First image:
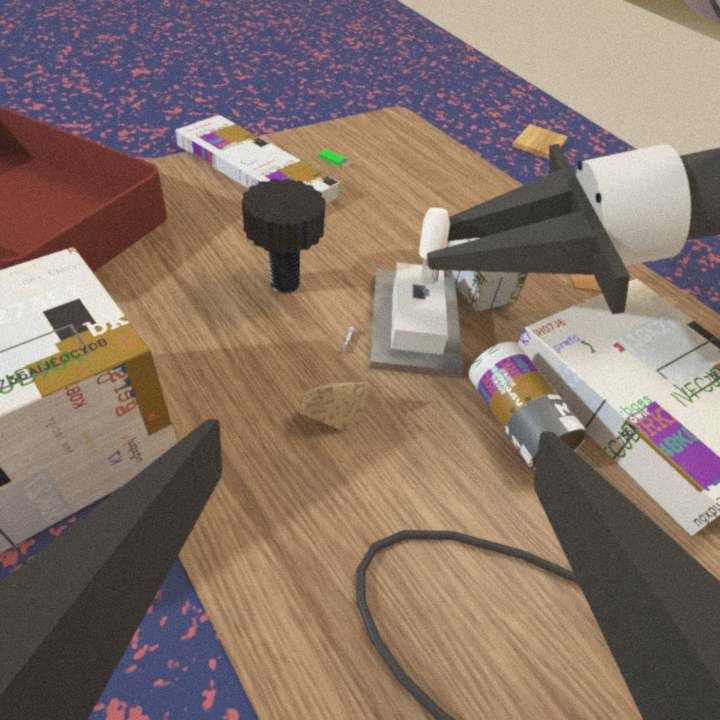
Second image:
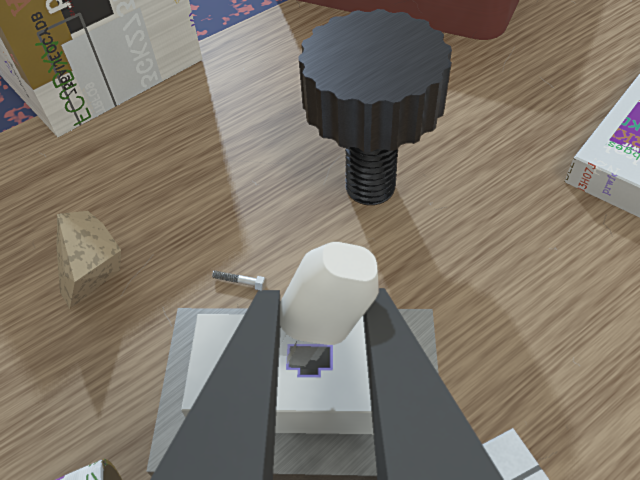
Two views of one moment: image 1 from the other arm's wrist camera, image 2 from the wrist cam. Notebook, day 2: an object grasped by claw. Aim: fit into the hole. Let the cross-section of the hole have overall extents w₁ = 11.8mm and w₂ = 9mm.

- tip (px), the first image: (427, 280)
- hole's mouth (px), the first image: (419, 291)
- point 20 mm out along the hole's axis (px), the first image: (425, 265)
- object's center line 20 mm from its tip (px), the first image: (432, 247)
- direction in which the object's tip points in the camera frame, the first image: [-0.09, 0.89, 0.45]
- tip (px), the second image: (296, 346)
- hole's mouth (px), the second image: (309, 357)
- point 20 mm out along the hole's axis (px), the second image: (305, 321)
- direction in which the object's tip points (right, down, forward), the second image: [-0.31, 0.57, 0.76]
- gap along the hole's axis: 11.6 mm
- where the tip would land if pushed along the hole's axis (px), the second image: (299, 366)
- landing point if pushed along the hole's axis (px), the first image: (423, 295)
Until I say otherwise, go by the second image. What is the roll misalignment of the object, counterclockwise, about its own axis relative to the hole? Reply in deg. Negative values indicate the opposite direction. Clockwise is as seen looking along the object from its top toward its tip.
2
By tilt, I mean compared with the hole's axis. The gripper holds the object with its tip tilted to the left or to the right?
The tip is tilted to the left.
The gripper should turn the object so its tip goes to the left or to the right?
So the tip goes to the right.
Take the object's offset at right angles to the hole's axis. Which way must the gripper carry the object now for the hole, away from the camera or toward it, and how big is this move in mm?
Away from the camera, 2.3 mm.
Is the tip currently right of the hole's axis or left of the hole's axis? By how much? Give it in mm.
3.4 mm left
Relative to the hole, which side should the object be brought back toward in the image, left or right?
Right
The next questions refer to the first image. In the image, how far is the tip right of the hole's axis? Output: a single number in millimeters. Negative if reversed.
3.3
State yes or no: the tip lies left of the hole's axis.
no
